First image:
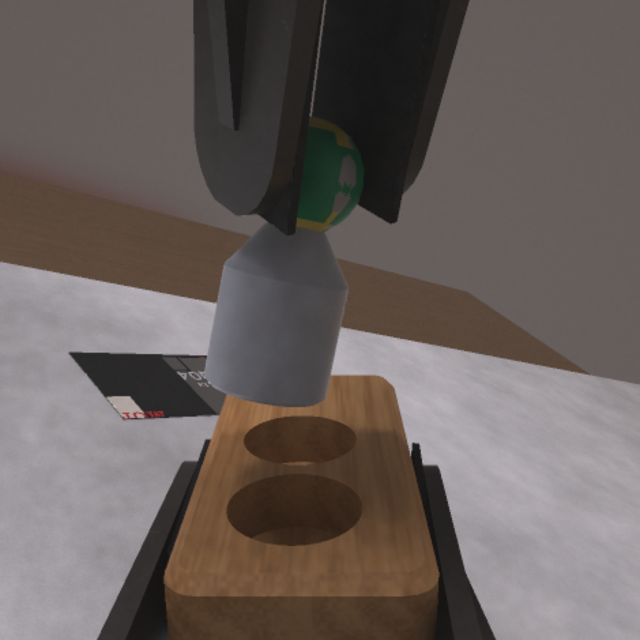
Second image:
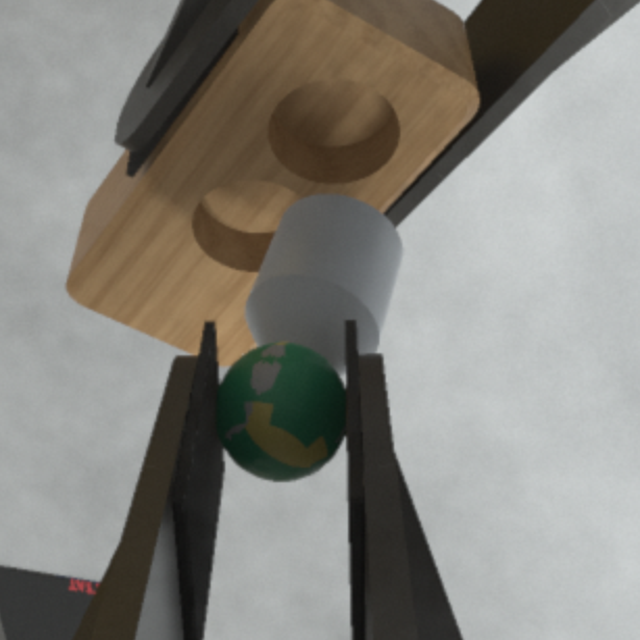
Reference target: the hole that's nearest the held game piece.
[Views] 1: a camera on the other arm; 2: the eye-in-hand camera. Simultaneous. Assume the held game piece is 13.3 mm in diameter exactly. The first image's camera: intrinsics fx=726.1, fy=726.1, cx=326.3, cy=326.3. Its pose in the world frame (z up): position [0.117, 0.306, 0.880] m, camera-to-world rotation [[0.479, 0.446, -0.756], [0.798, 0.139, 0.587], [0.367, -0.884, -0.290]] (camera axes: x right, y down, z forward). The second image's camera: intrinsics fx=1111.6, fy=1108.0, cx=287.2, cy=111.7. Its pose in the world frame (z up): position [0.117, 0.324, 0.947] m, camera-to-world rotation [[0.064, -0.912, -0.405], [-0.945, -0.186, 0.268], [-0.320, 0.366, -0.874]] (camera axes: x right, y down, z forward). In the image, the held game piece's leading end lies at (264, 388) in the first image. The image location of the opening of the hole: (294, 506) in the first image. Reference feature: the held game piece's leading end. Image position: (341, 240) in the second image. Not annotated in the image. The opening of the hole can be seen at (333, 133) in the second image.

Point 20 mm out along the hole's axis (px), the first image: (291, 328)
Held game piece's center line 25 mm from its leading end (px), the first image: (310, 155)
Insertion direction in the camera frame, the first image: [0.00, 0.96, 0.29]
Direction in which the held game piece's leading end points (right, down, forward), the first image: [-0.20, 0.97, 0.15]
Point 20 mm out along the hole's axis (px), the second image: (335, 258)
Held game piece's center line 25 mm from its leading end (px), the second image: (275, 430)
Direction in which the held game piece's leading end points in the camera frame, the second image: [0.27, -0.57, 0.78]
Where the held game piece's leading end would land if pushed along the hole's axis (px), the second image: (339, 167)
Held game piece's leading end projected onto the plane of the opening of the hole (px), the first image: (267, 489)
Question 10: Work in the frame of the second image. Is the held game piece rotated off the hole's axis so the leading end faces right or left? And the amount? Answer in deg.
Right, 14 degrees
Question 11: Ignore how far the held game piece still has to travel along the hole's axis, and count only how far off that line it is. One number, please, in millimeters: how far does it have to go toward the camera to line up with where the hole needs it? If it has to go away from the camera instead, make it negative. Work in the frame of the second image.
+4.8 mm
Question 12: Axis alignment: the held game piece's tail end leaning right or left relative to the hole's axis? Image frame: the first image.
Right
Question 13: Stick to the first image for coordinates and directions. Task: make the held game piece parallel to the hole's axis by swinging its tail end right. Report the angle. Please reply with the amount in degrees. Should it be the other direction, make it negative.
-12
